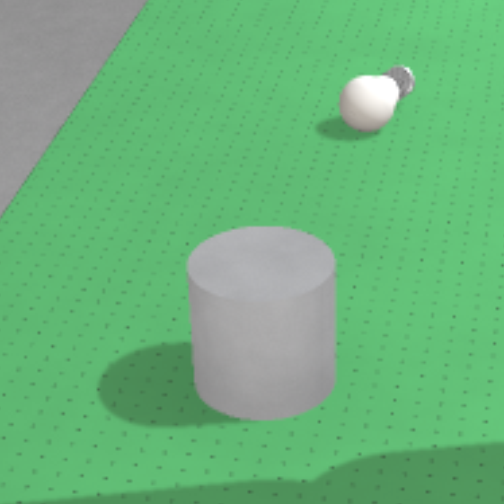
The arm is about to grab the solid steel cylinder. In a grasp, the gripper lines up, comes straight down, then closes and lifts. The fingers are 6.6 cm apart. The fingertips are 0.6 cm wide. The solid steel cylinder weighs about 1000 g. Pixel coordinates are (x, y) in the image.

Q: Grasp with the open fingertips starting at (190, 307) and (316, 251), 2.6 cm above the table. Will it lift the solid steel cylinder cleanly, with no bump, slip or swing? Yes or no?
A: No
